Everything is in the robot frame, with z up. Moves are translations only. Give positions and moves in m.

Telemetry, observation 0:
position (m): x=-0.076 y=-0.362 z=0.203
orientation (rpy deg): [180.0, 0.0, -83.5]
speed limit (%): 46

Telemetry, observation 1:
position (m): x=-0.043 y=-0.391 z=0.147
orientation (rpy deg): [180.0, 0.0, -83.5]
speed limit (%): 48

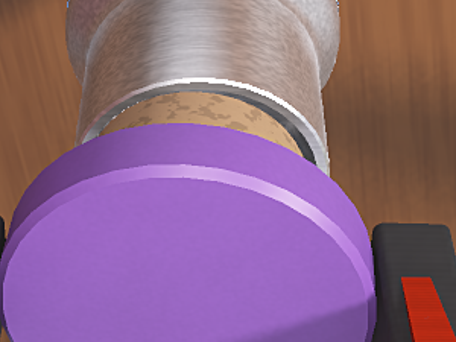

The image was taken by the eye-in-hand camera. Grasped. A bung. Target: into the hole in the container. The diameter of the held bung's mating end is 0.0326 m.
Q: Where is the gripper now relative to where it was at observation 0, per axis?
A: x=0.033 y=-0.029 z=-0.056
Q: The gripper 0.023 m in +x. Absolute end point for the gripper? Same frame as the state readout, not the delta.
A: x=-0.020 y=-0.391 z=0.147
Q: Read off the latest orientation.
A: [180.0, 0.0, -83.5]
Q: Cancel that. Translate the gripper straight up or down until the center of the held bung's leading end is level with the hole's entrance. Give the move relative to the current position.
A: x=0.000 y=0.000 z=-0.004
